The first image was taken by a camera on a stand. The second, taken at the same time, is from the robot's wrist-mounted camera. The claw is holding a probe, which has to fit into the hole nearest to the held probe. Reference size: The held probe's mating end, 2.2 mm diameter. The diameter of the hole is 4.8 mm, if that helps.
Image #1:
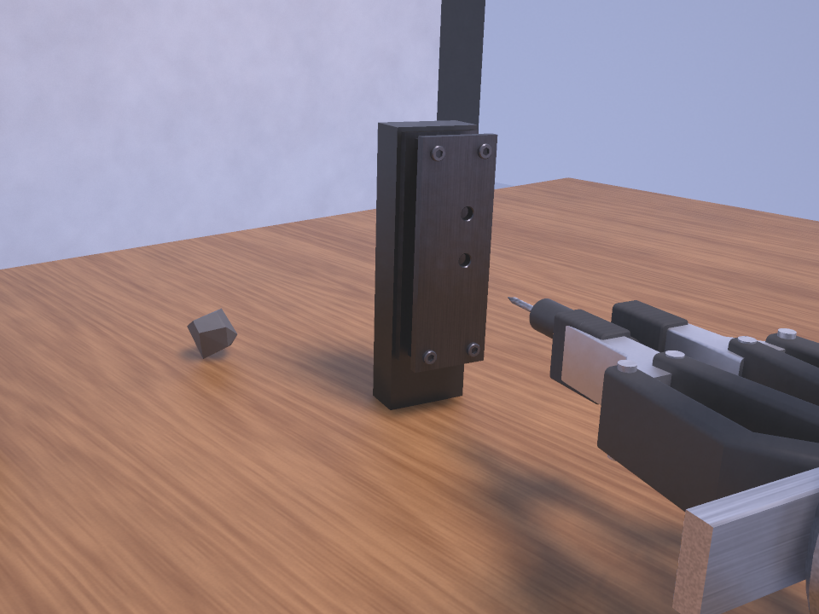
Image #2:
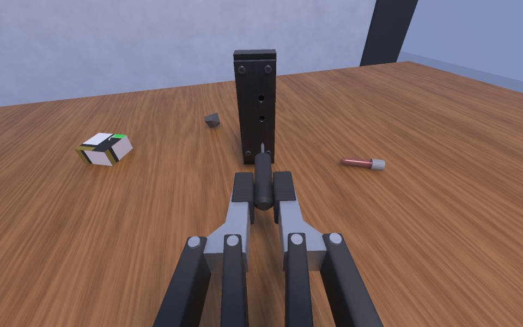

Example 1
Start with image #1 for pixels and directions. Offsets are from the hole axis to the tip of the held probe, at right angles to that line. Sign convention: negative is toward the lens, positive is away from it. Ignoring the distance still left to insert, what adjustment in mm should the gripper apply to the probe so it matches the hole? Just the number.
-3
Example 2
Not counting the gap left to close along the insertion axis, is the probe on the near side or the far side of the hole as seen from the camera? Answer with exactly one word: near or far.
far
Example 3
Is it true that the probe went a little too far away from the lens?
Yes
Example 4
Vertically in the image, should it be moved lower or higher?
Higher
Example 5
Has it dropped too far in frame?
Yes
